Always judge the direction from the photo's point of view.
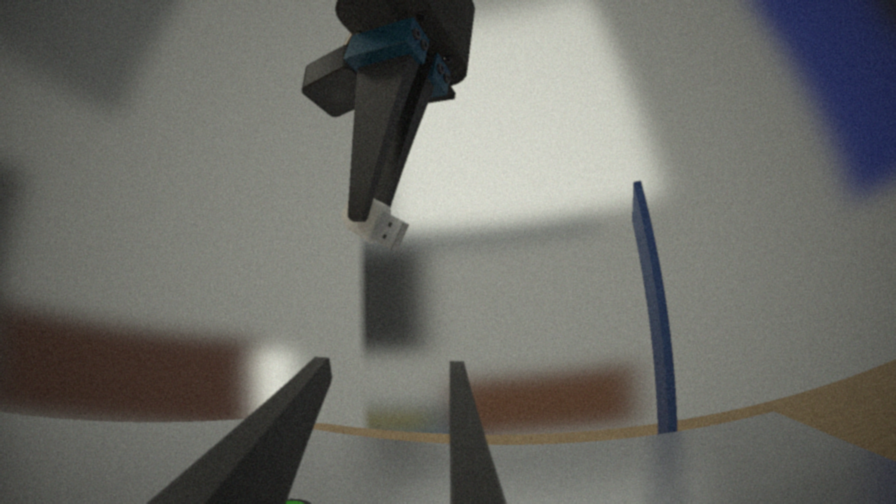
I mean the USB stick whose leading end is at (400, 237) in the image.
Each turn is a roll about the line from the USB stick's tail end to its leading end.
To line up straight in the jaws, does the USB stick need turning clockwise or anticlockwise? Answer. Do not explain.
Clockwise
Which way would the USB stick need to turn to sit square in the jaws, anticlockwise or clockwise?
Clockwise
